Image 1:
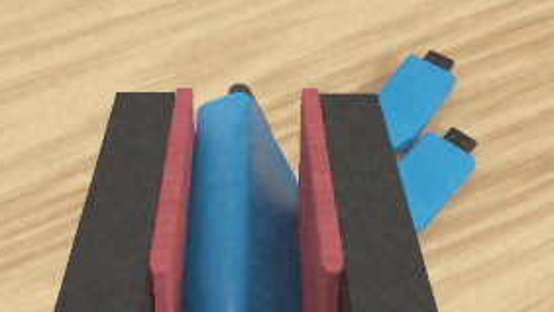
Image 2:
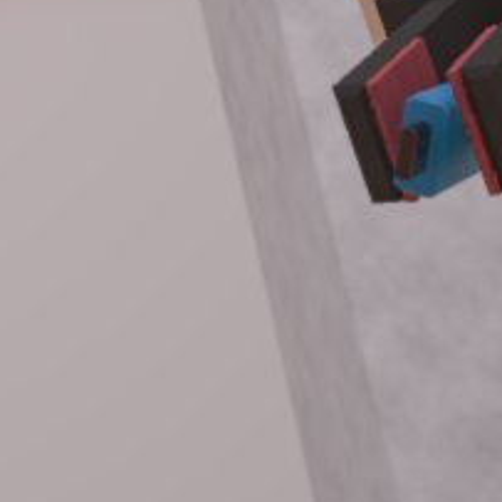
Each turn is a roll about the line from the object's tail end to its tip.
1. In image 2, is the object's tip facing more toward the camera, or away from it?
Toward

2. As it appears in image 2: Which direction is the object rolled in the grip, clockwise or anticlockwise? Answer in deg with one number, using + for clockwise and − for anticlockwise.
+24
